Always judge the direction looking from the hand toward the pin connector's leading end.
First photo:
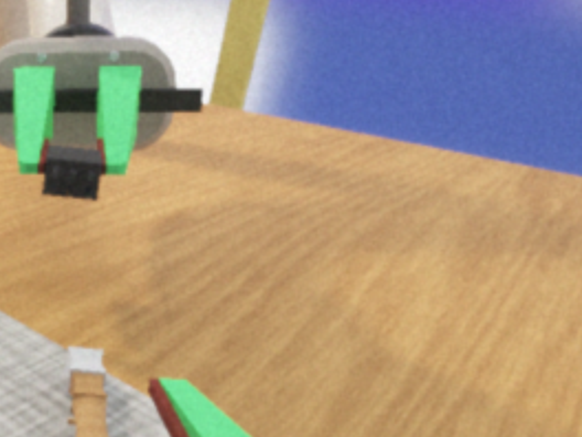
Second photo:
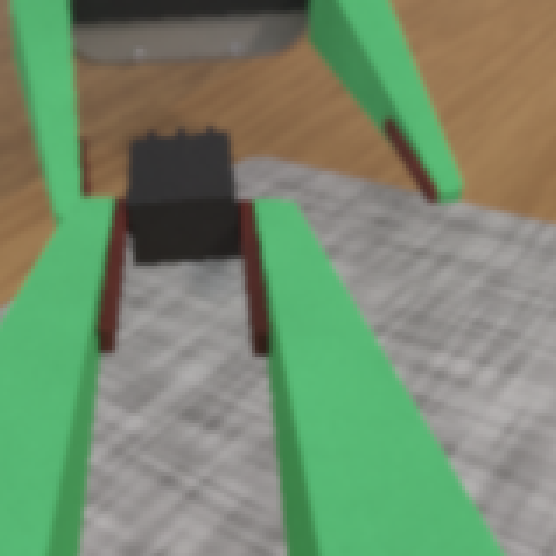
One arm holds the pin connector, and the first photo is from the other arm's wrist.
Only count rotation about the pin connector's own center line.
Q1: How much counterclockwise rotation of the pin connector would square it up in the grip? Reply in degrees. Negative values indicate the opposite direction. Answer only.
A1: -5

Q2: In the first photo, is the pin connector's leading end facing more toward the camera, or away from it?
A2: toward

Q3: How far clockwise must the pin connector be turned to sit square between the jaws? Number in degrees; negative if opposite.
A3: 5
